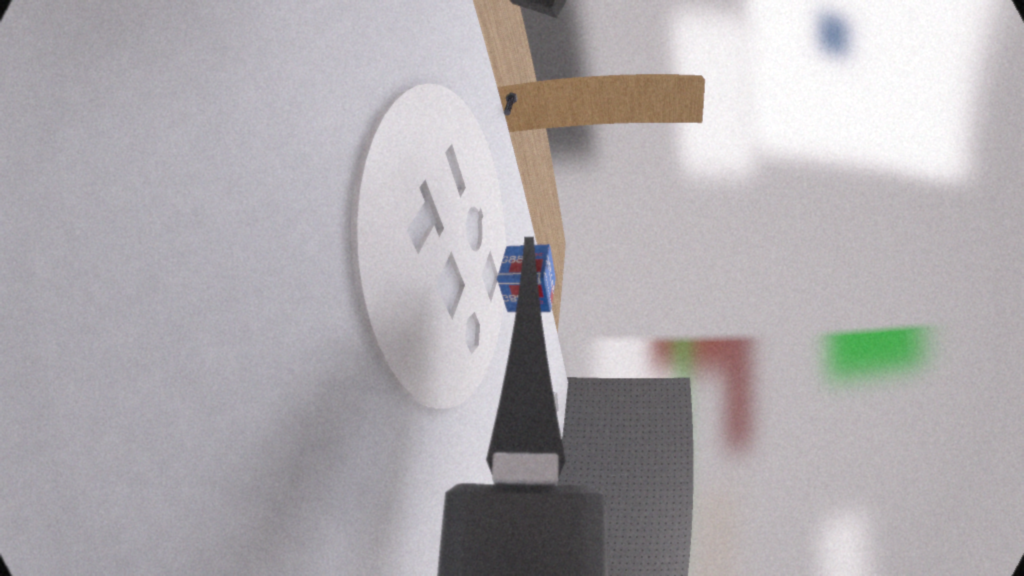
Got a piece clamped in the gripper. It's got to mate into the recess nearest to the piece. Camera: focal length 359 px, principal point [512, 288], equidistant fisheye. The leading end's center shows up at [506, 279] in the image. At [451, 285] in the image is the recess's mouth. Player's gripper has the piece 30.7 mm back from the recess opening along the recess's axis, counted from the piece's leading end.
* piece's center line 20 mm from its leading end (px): [548, 278]
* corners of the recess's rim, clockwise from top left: [451, 250], [465, 285], [452, 320], [435, 286]
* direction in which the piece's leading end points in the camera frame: [-0.96, 0.01, 0.27]
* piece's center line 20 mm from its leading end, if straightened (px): [548, 278]
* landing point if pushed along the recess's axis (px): [446, 280]
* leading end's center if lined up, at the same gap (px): [509, 284]

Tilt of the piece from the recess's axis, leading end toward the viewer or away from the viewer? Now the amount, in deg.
0°

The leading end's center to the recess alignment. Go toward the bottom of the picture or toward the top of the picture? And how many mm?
down, 2.8 mm

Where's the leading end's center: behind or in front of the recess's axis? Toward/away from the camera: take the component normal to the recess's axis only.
in front
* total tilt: 0°
